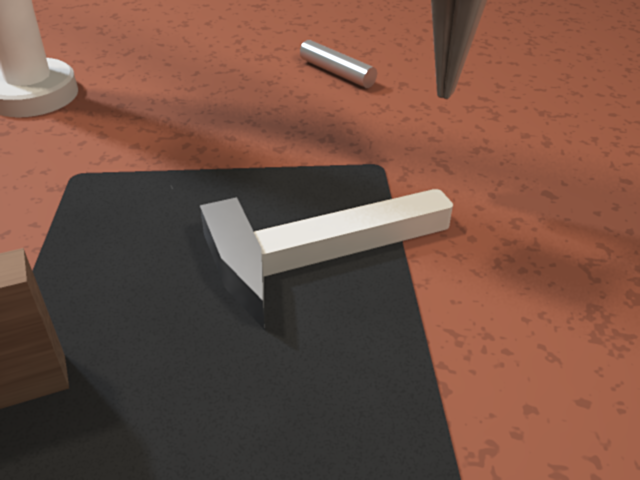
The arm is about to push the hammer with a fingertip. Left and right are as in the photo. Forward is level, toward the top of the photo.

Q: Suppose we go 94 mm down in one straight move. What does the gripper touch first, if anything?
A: The table
